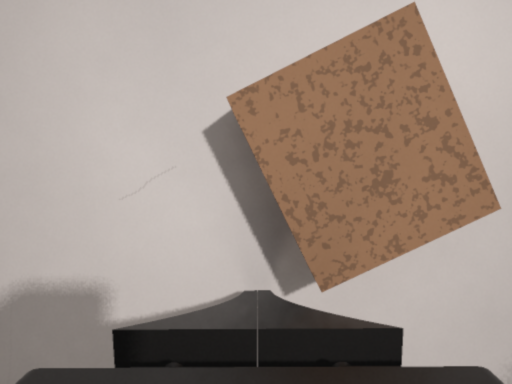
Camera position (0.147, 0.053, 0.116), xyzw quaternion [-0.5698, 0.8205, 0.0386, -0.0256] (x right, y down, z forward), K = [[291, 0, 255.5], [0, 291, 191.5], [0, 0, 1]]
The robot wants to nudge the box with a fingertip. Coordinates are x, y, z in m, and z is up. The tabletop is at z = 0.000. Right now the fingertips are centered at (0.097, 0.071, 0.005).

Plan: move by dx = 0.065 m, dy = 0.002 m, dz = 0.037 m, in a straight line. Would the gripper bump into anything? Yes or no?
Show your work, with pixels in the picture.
Path of the gripper's tip: (257, 300) to (160, 137)
Height above the table: 0.005 m to 0.043 m
Nothing is in the way.
Answer: No

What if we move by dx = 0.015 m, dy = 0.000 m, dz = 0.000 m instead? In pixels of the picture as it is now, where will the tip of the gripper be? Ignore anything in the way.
(244, 266)
